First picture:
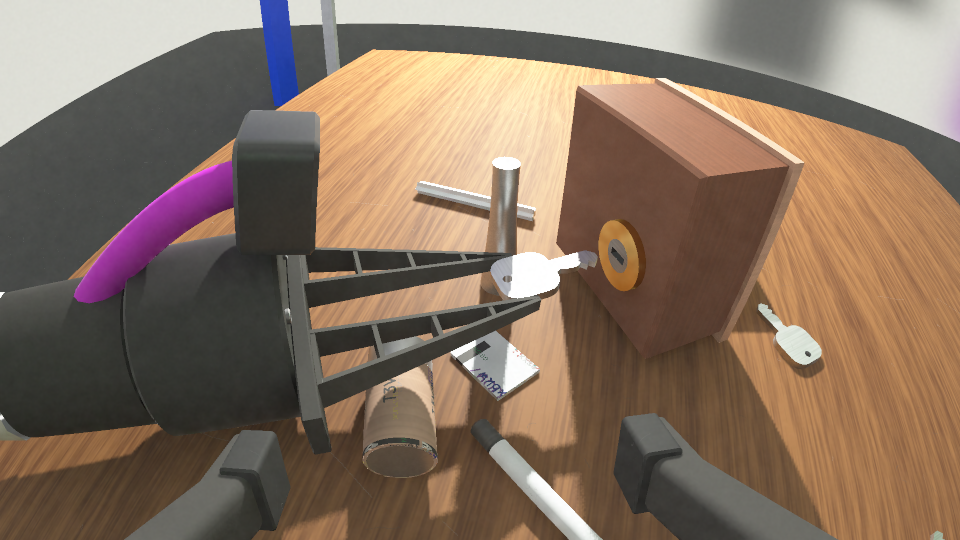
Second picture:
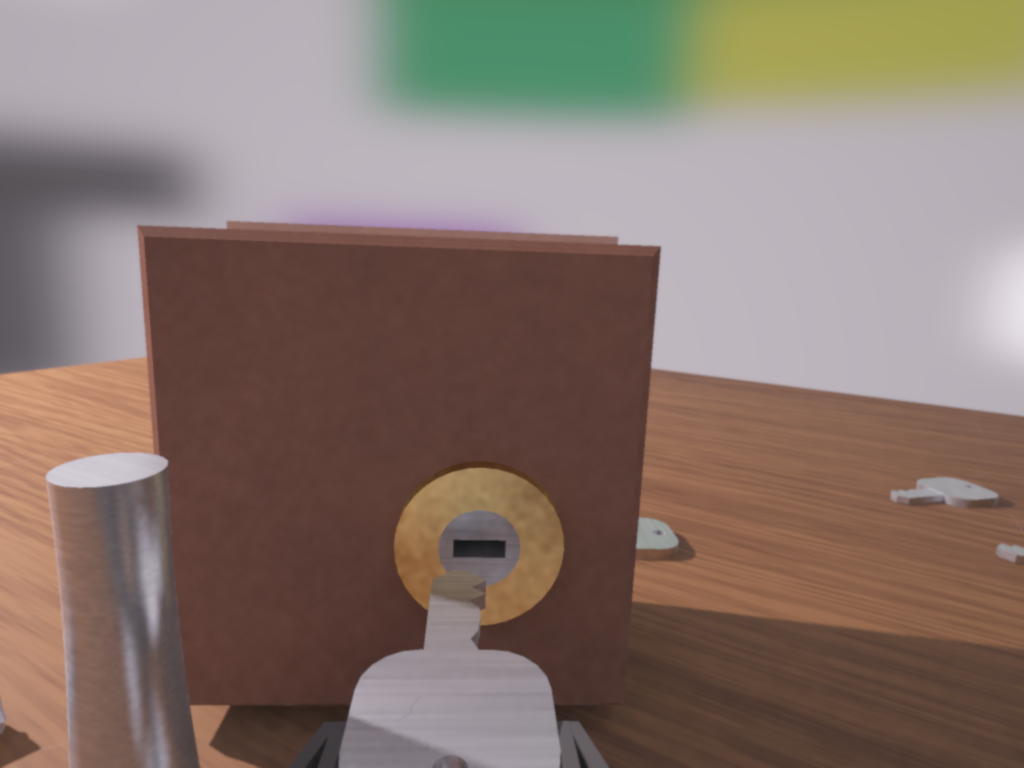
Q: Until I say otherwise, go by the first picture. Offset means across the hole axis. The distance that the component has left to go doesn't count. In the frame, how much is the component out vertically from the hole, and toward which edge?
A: 1.6 mm, toward the top edge
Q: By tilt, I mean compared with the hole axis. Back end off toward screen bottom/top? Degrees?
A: Toward screen bottom, 3°
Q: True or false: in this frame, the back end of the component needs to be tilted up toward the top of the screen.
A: True
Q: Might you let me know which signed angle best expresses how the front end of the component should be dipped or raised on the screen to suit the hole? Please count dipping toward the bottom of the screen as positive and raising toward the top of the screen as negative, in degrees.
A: +3°
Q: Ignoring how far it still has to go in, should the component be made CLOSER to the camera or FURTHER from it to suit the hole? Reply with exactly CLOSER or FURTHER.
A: CLOSER
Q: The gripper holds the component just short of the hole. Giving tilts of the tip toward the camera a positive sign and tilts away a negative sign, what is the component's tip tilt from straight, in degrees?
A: +3°
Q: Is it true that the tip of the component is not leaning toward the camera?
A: No
